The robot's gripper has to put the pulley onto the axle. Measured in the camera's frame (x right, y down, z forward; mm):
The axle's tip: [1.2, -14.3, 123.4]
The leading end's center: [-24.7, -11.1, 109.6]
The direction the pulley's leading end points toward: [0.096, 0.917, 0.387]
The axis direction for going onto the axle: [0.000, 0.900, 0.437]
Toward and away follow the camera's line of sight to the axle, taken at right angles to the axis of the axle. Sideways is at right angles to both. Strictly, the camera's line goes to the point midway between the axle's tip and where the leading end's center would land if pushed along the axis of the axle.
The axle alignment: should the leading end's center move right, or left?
Right

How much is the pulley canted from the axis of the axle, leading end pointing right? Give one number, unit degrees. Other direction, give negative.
+5

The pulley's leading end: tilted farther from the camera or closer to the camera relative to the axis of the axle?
Closer

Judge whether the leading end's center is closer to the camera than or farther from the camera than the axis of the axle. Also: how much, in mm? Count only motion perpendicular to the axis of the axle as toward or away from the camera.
Closer, 11.0 mm
